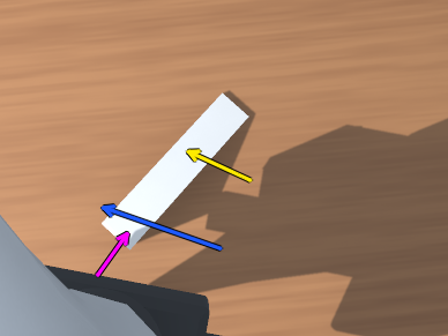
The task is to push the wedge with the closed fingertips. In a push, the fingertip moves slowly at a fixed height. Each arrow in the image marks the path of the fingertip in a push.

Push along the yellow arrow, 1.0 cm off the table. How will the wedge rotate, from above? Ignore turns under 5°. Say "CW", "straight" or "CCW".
CCW
